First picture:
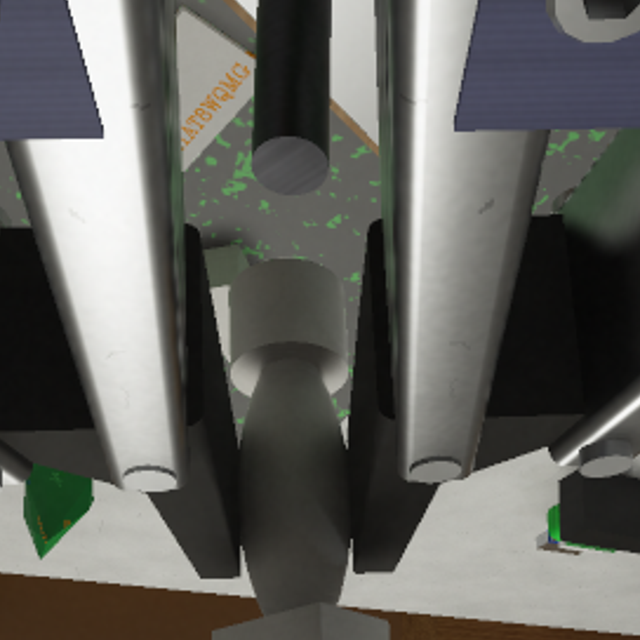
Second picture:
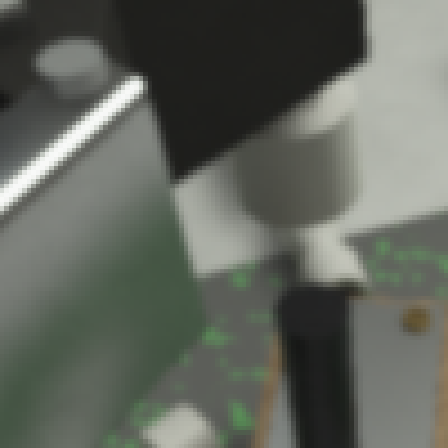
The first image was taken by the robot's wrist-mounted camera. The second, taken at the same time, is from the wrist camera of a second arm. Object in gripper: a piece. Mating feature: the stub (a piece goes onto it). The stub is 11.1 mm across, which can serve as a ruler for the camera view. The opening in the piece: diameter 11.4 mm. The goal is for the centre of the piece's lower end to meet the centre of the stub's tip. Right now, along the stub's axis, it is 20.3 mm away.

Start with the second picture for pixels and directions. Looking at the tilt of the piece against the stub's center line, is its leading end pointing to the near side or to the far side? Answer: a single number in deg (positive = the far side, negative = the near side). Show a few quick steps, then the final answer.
If it were straight, the piece would be seen about 52° from end-on
It's seen about 55° from end-on
Its back end leans 55 - 52 = 3° to the far side, so its leading end points to the near side
Final answer: -3

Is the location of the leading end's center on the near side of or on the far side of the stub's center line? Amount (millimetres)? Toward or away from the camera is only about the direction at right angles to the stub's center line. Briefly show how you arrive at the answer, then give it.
The second picture: leading end at (300, 189), stub at (312, 309)
The first picture: leading end at (286, 294), stub at (290, 167)
Let g be the gap along the axis, d the offset away from the second picture's camera, and s the offset to the right in the second picture
s ≈ 0.1 mm
In the second picture it looks 14.7 mm out along the axis: 0.72 g + 0.69 d = 14.7
In the first picture it looks 0.0 mm across the axis (right is positive): 0.82 d - 0.57 s = 0.0
Solving: g = 20.4 mm, d = 0.1 mm
Final answer: 0.1 mm to the far side

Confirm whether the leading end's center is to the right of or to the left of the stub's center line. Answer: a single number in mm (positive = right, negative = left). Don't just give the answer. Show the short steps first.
Leading end at (300, 189), stub at (312, 309)
Gap along the axis ≈ 20.3 mm
Pushed straight on, it lands at (313, 309)
Its miss has a component of 0.5 px right
Scale that way ≈ 7.0 px/mm
Offset = 0.5 / 7.0 = 0.1 mm
Final answer: 0.1
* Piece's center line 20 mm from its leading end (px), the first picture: (291, 428)
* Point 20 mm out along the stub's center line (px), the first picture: (286, 292)
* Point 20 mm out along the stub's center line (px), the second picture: (300, 192)
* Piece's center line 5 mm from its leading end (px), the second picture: (295, 154)
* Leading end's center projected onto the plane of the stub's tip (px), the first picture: (290, 167)
